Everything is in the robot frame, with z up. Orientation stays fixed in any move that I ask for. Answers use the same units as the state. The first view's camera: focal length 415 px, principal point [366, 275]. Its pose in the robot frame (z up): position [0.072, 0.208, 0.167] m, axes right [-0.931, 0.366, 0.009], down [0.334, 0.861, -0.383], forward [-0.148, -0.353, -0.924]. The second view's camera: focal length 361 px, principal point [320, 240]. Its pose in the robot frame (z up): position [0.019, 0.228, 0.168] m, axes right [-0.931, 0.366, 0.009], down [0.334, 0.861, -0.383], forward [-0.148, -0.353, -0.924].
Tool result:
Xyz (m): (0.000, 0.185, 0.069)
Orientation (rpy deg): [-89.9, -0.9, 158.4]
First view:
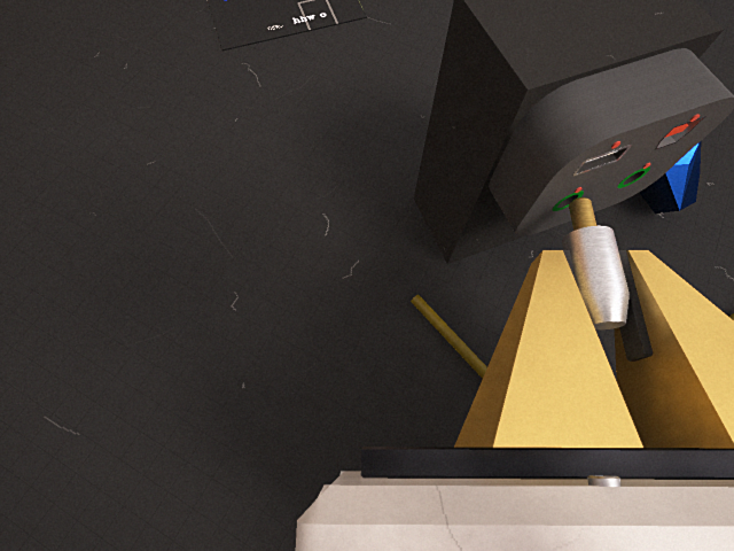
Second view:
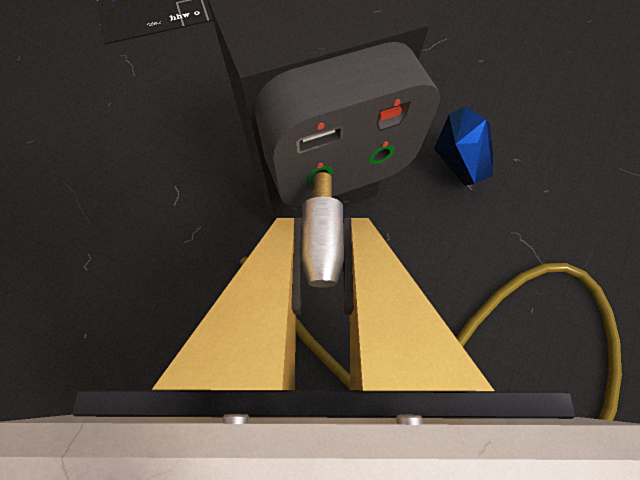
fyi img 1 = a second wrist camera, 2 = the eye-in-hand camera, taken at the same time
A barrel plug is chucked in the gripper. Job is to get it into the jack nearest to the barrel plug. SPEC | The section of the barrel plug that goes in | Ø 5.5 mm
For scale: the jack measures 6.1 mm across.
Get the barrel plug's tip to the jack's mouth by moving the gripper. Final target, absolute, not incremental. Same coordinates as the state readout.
(0.000, 0.182, 0.065)

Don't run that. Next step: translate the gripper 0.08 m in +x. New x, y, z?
(0.080, 0.185, 0.069)
